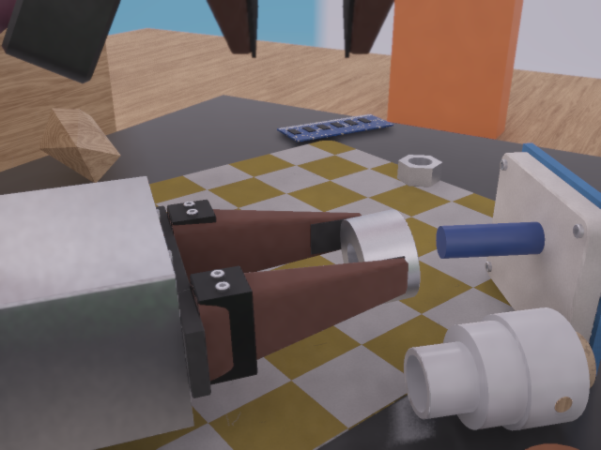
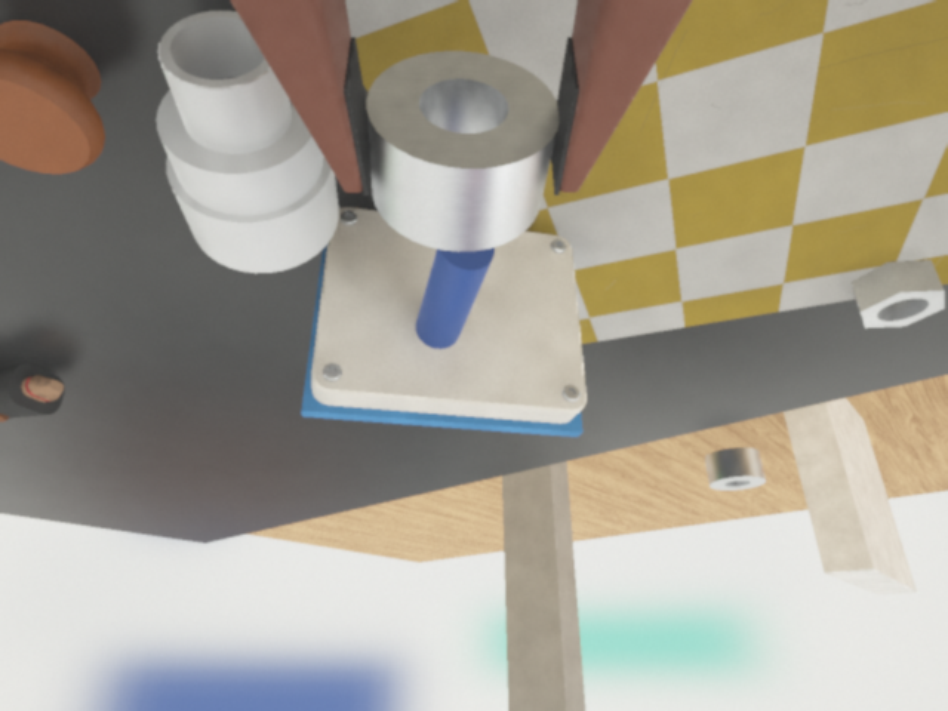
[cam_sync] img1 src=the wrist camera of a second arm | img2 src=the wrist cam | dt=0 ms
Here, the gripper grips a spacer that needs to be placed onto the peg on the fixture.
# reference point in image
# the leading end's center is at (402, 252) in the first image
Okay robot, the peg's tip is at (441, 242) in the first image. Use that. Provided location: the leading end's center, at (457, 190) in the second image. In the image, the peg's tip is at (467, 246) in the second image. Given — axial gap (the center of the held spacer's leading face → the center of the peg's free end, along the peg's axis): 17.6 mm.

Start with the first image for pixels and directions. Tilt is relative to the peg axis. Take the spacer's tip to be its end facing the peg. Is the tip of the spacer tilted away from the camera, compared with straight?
Yes

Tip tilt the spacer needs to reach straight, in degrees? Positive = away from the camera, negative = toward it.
-4°

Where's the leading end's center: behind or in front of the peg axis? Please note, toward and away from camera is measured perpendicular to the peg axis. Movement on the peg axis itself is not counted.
in front

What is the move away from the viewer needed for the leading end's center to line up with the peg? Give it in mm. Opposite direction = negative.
+5

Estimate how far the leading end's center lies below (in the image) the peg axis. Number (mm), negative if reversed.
+4

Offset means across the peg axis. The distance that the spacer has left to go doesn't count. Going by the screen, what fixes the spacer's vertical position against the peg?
Bring it higher

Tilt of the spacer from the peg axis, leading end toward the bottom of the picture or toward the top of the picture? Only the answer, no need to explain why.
up

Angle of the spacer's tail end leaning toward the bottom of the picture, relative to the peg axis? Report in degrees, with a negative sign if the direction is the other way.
+10
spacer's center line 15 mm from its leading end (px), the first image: (366, 261)
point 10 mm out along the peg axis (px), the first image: (417, 243)
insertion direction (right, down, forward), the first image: [0.99, -0.04, 0.10]
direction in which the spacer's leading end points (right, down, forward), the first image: [0.96, -0.21, 0.16]
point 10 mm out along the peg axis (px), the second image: (476, 220)
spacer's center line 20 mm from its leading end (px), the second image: (464, 106)
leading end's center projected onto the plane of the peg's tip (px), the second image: (442, 240)
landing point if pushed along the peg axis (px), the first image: (445, 250)

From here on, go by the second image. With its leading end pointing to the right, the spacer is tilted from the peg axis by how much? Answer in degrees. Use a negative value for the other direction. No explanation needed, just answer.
+9
